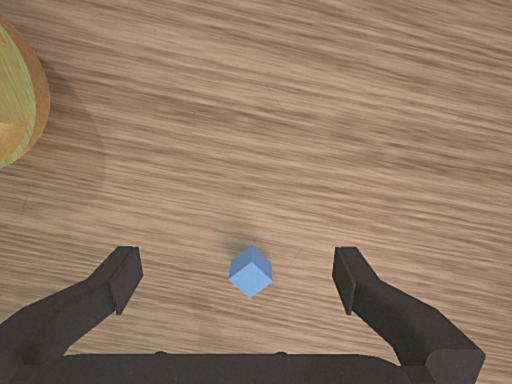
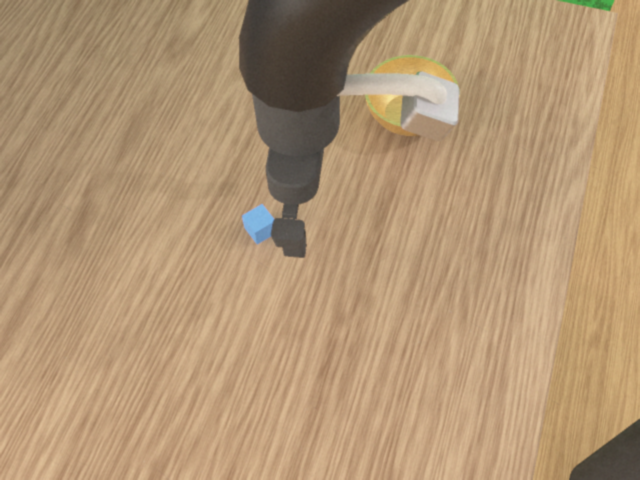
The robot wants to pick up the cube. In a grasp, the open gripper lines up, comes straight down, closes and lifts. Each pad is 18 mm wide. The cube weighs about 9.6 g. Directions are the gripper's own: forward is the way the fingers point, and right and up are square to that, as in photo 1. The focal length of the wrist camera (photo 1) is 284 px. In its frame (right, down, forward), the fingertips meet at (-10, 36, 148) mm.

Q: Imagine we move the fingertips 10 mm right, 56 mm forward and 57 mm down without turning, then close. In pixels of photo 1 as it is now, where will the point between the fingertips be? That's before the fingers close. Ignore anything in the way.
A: (256, 280)

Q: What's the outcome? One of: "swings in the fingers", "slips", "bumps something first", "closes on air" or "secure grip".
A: slips
